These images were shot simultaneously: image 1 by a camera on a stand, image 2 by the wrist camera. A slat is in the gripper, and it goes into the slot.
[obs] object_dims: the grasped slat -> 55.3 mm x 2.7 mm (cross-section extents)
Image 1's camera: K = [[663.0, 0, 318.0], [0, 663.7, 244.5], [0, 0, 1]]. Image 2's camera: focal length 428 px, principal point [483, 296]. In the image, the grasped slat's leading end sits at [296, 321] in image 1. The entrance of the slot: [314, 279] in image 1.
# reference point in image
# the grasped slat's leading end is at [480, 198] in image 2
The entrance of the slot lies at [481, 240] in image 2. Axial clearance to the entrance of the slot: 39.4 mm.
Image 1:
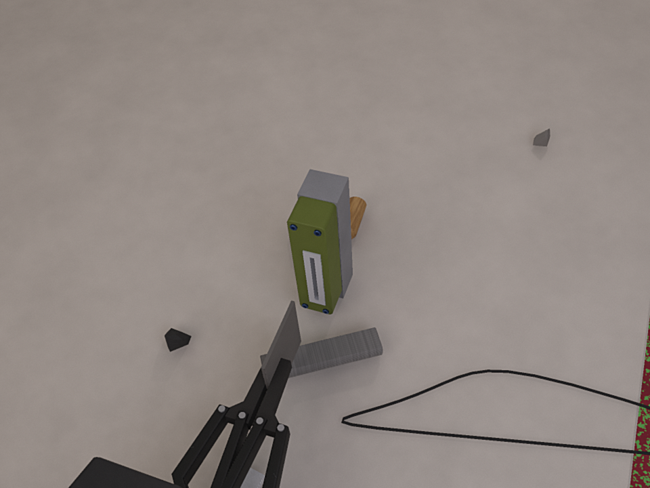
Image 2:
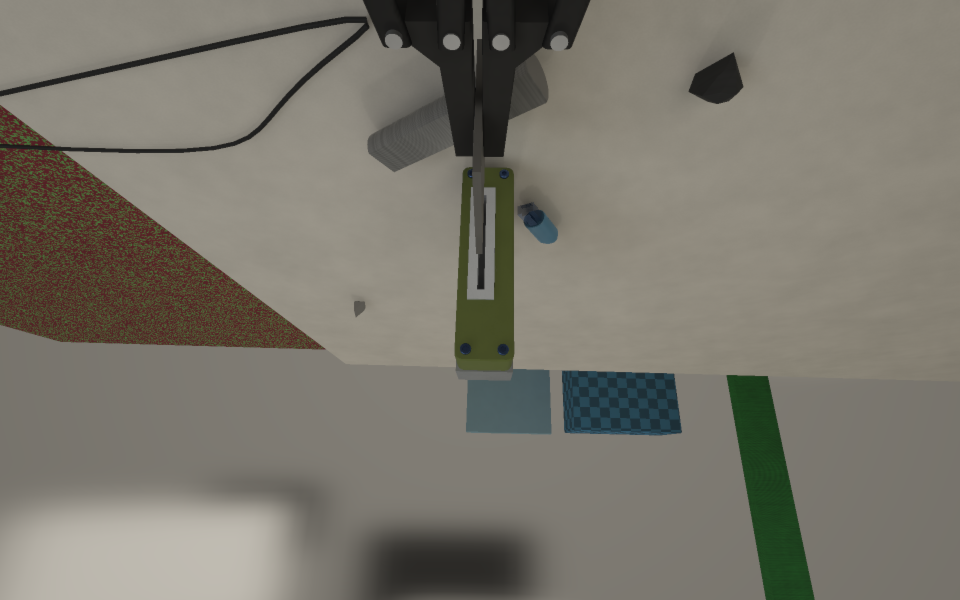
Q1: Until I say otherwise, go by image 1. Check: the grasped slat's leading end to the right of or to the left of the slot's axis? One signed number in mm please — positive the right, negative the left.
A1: 0.1
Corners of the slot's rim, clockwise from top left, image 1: [309, 257], [314, 258], [319, 300], [314, 299]
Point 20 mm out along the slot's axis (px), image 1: [305, 300]
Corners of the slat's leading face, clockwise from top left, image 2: [479, 147], [485, 147], [482, 254], [476, 254]
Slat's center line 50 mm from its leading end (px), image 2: [479, 114]
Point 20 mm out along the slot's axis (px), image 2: [481, 220]
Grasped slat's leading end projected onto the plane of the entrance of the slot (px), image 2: [481, 240]
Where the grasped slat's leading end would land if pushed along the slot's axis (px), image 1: [314, 279]
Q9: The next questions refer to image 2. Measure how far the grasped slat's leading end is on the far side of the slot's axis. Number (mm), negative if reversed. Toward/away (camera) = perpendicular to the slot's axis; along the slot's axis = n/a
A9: 0.1
